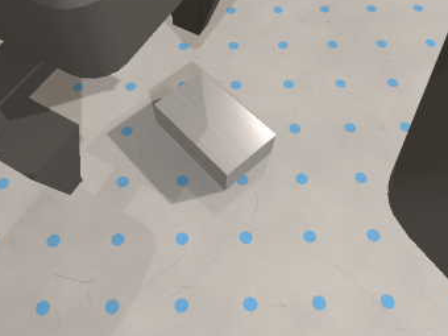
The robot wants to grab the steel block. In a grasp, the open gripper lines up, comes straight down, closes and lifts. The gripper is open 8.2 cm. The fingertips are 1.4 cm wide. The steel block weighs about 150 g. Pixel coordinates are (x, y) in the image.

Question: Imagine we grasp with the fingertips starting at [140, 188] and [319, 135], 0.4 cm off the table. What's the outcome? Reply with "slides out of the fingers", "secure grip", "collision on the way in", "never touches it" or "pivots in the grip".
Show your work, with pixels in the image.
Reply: Way in: clear.
The fingers overlap it by 1.0 cm from their tips.
Width at the pads: 3.2 cm
Once gripped, the pads press on it about 10° from head-on.
Weight: about 150 g
Center of mass: [213, 128], 1.7 cm horizontally from the middle of where it's gripped
The pads can hold that.
Answer: secure grip
